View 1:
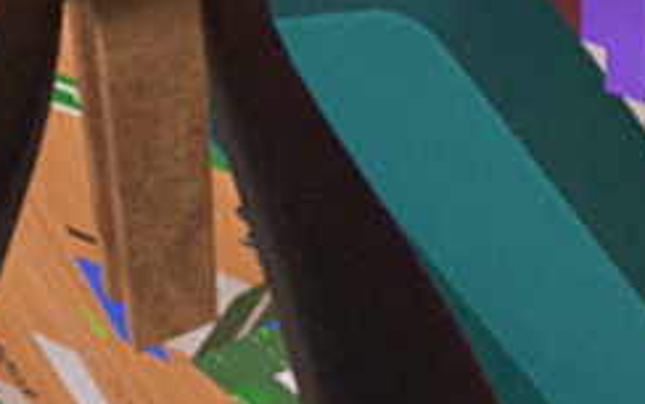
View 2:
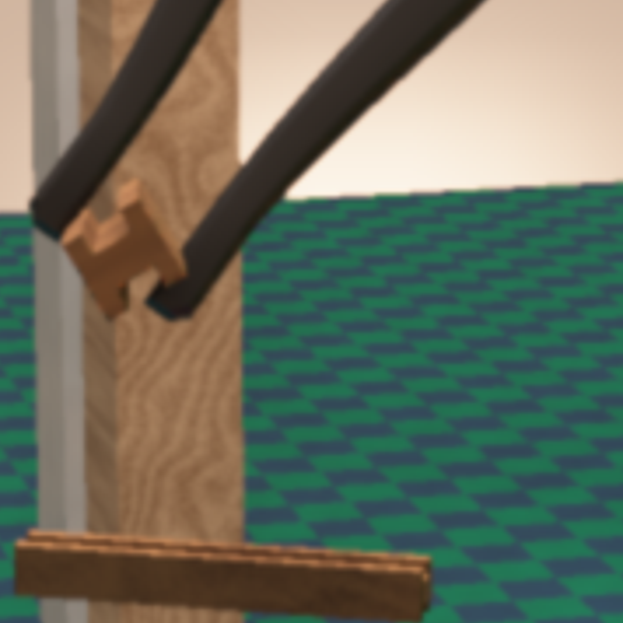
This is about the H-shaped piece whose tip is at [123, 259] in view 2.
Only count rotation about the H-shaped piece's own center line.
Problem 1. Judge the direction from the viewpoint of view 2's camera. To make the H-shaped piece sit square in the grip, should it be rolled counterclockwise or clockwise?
counterclockwise
